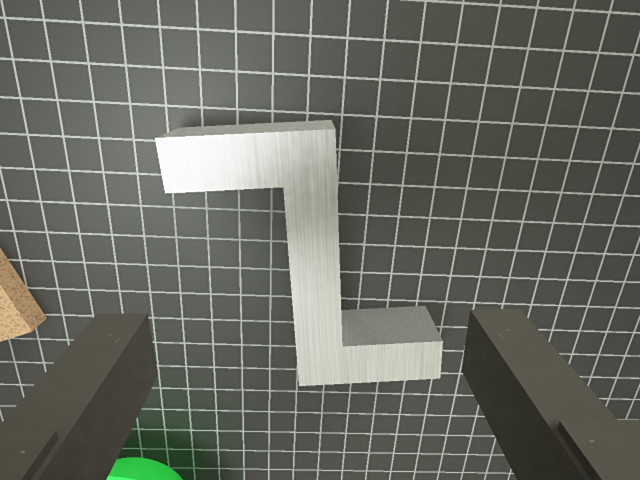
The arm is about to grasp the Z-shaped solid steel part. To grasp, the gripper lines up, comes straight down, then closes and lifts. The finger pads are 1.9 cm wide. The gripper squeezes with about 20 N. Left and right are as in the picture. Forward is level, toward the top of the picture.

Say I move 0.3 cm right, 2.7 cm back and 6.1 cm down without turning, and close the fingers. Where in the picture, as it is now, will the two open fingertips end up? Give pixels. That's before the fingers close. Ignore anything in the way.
(220, 309) and (414, 307)

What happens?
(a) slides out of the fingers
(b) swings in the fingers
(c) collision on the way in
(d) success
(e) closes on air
e

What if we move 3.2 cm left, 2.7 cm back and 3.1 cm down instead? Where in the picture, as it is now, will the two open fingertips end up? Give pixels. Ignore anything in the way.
(103, 355) and (335, 352)

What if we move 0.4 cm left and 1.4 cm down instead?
(158, 313) and (435, 310)
